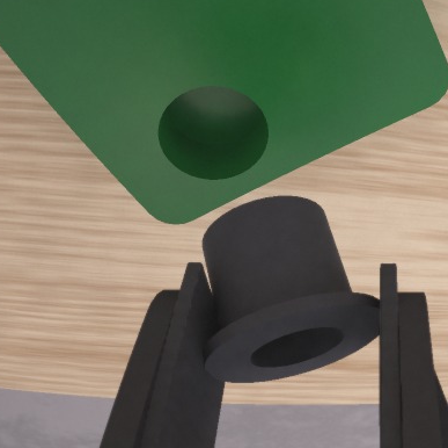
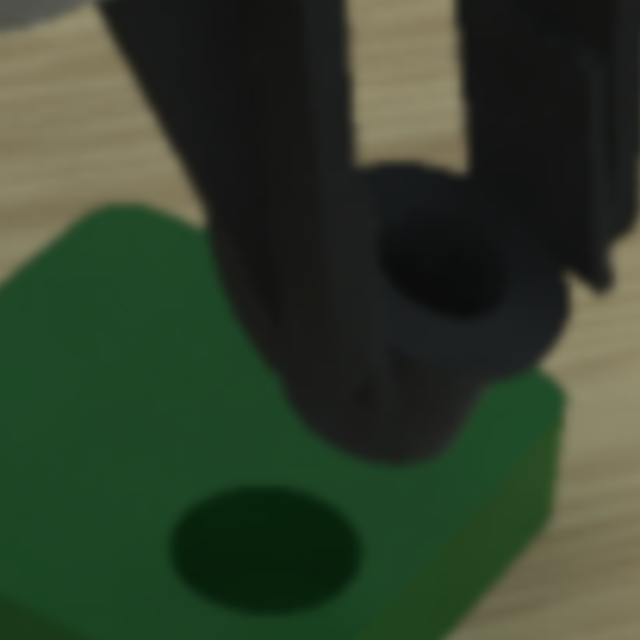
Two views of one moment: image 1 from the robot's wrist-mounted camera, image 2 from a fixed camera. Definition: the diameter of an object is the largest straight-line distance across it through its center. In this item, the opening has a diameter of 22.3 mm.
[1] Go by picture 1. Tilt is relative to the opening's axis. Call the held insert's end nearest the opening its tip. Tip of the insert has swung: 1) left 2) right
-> 1
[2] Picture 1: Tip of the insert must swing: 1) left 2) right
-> 2
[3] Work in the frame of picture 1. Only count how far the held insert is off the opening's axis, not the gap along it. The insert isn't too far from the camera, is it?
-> Yes, it is.
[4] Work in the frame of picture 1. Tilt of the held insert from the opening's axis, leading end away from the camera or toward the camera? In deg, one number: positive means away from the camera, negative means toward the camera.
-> -15.5
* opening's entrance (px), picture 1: (213, 135)
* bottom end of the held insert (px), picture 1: (264, 234)
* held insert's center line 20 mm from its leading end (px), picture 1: (295, 340)
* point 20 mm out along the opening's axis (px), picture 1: (208, 199)
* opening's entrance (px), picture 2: (265, 548)
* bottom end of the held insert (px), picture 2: (371, 387)
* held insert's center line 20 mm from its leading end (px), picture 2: (437, 271)
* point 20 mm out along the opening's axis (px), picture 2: (273, 416)
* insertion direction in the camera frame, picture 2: [-0.06, 0.79, 0.61]
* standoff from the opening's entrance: 24 mm
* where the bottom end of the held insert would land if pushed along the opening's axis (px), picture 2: (358, 549)
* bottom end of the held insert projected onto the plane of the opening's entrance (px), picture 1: (260, 152)
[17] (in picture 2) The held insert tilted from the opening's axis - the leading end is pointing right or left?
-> left
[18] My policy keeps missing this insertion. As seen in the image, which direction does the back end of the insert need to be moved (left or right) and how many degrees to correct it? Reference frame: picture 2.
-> Left, 17.5 degrees
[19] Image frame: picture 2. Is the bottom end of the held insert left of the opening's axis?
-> no
